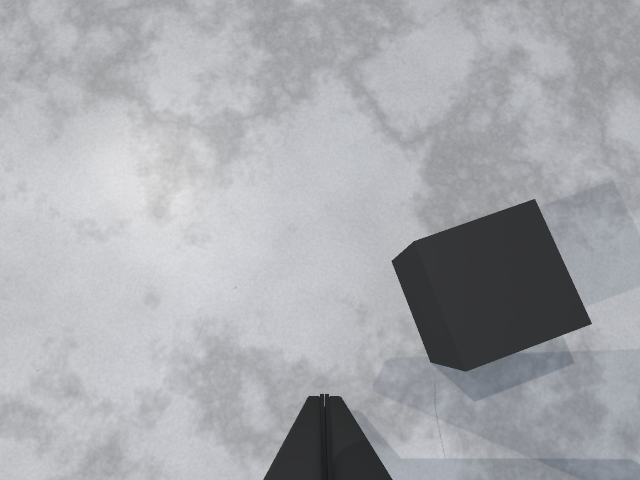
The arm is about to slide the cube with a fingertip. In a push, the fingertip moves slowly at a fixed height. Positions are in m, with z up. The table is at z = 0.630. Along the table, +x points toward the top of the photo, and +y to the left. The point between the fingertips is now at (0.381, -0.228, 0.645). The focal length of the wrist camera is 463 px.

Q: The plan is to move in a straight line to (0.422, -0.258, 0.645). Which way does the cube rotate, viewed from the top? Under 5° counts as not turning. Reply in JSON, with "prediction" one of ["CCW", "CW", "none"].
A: {"prediction": "CW"}

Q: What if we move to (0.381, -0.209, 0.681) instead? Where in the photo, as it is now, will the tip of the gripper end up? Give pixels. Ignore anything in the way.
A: (214, 444)

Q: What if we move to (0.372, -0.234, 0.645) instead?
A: (350, 446)

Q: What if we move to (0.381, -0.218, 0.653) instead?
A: (281, 412)
